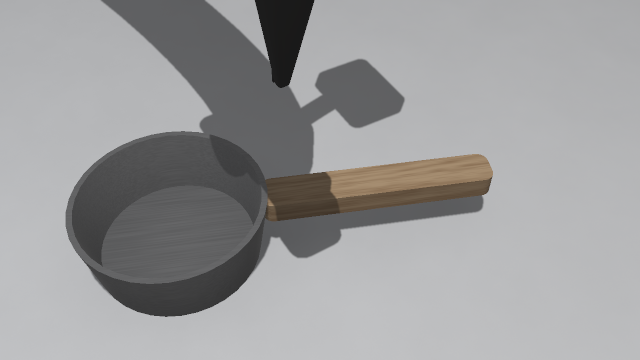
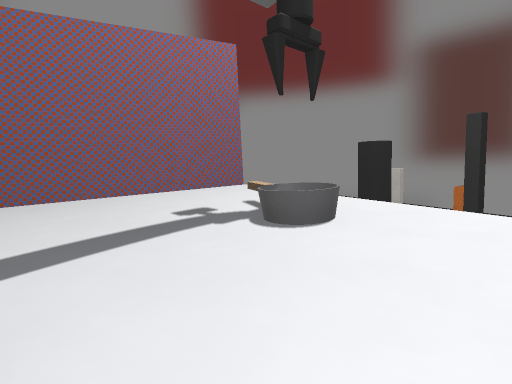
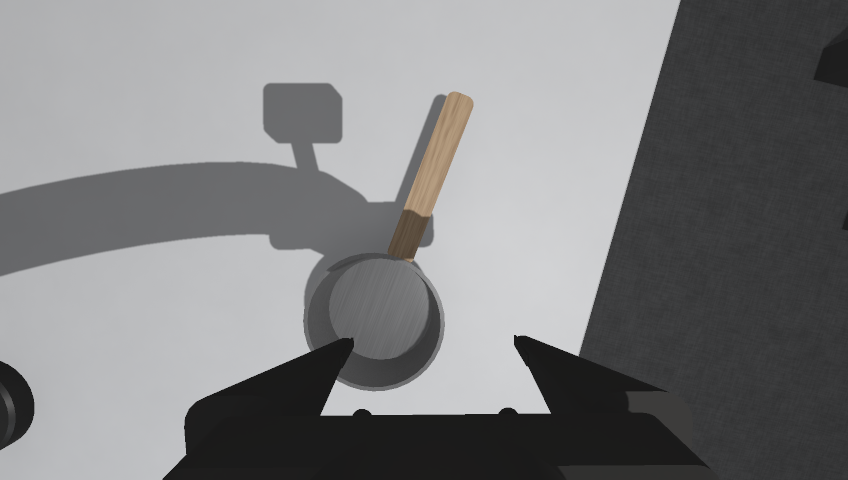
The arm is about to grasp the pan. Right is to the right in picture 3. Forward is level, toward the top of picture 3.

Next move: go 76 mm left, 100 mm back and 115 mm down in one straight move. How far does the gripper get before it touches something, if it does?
All the way
